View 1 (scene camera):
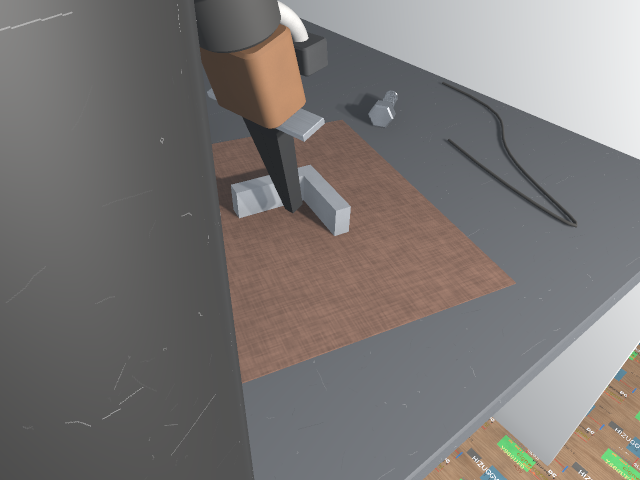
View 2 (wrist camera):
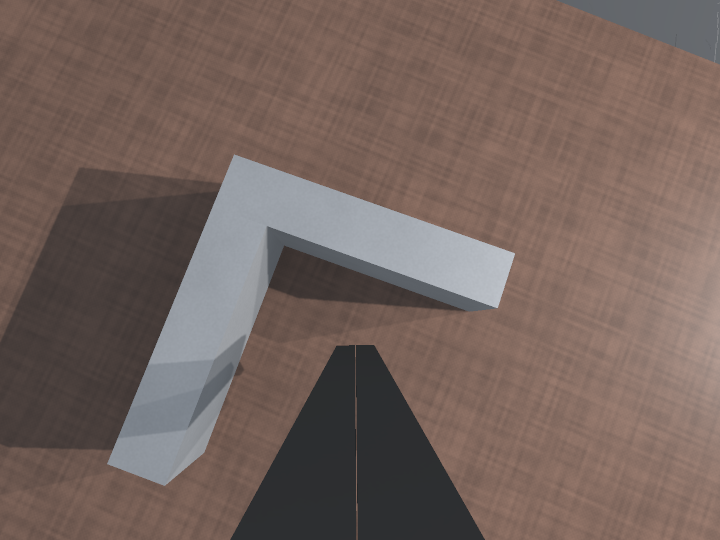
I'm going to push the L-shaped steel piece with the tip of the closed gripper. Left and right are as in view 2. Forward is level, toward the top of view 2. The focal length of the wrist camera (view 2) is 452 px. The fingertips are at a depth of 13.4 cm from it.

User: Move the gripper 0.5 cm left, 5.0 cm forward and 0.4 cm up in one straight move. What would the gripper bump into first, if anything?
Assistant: The L-shaped steel piece

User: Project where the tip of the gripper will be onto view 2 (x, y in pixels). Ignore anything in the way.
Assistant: (340, 197)
